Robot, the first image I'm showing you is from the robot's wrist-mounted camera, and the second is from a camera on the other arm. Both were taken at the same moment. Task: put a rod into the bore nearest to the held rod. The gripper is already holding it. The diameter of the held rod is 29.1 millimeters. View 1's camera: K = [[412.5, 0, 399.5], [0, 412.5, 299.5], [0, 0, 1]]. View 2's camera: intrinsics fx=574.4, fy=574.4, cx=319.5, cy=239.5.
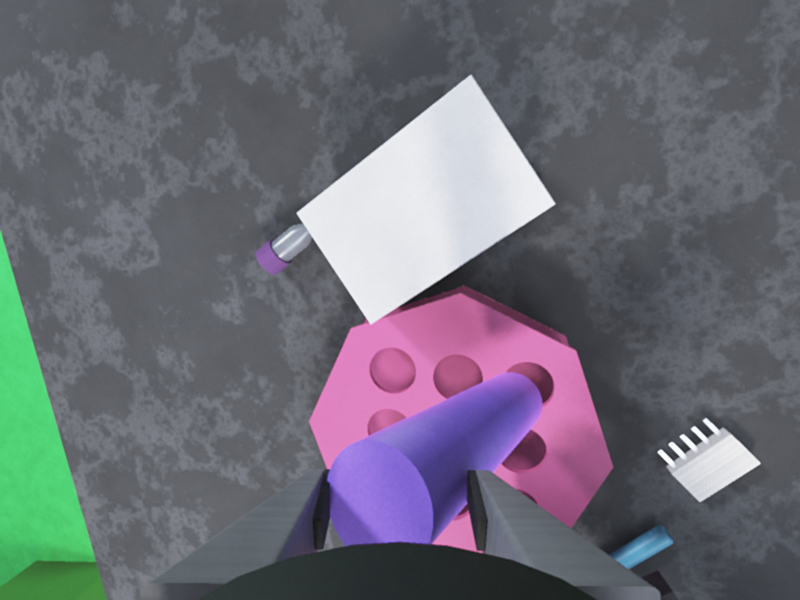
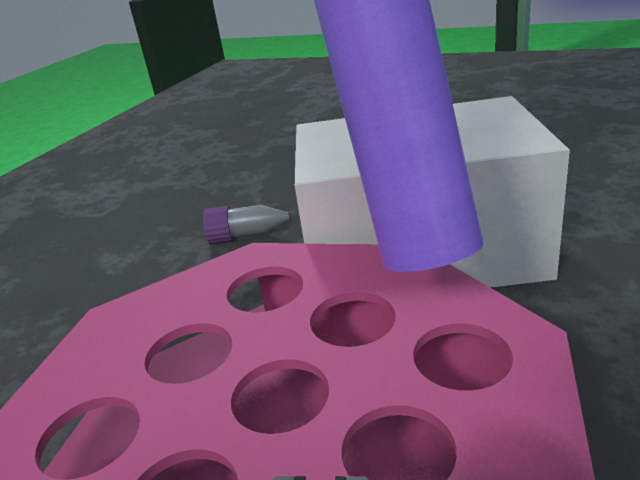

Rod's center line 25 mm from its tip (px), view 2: (412, 169)
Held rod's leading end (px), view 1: (512, 401)
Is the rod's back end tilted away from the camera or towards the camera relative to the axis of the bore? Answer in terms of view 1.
Towards
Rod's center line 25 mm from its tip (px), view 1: (498, 412)
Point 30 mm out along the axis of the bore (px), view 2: (461, 273)
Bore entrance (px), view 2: (462, 354)
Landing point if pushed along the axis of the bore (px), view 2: (435, 338)
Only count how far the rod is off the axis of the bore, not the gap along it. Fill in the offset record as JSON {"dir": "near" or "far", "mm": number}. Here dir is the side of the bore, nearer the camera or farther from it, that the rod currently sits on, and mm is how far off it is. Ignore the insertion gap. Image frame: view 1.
{"dir": "near", "mm": 5.6}
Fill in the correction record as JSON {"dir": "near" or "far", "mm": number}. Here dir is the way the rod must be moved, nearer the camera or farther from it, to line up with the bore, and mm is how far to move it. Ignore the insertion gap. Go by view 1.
{"dir": "far", "mm": 5.6}
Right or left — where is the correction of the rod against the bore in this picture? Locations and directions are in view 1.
Right
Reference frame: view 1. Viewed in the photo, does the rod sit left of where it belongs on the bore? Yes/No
Yes
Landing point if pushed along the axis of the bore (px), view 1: (509, 379)
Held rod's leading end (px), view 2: (432, 253)
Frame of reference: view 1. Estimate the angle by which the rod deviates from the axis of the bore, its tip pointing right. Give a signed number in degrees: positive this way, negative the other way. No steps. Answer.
14
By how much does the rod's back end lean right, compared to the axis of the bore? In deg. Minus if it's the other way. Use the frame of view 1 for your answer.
-14
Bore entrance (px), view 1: (527, 386)
